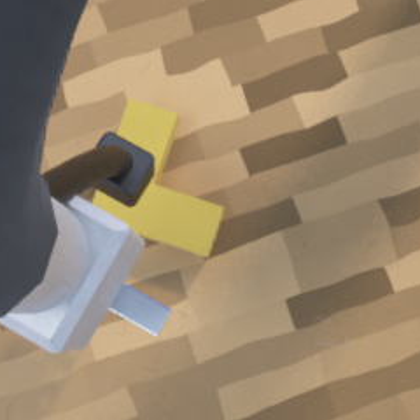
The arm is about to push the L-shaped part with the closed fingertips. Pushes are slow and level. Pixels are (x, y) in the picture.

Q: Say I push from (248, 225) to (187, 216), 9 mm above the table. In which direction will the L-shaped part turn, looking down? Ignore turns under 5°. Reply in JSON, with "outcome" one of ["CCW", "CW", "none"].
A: {"outcome": "CW"}
